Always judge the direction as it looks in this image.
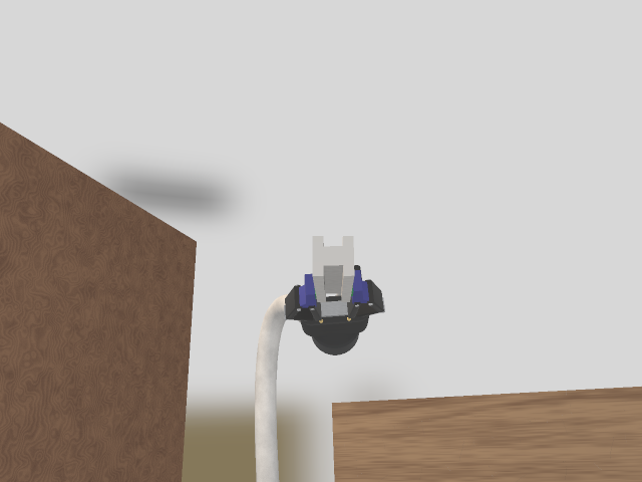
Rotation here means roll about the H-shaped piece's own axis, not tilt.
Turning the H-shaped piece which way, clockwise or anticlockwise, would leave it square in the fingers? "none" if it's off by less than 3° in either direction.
Anticlockwise
